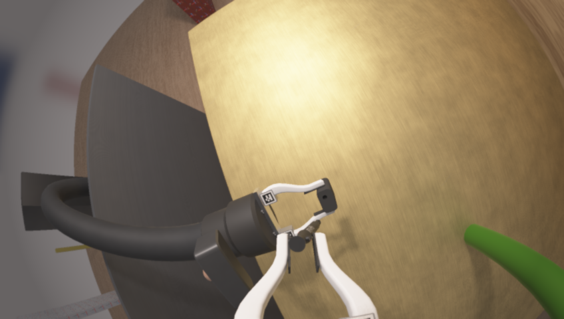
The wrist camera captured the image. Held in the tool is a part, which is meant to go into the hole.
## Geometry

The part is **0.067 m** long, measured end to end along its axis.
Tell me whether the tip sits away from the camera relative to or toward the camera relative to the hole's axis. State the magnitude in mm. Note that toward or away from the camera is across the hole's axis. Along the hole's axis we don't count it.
Toward, 6.2 mm

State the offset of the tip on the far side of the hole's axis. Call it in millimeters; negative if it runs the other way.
-6.2

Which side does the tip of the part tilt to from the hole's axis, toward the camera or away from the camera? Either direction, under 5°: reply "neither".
Away

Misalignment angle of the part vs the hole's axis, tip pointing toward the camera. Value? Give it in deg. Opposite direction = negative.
-21
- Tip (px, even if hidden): [317, 222]
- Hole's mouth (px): [324, 197]
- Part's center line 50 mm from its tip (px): [304, 236]
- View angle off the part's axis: 14°
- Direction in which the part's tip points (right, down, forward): [0.33, 0.12, 0.93]

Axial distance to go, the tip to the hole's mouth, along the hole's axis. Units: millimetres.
Can't tell exactly at this size: about 51 to 76 mm. A closer look would settle it.
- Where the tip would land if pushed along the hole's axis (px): [316, 193]
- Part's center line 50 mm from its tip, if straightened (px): [318, 260]
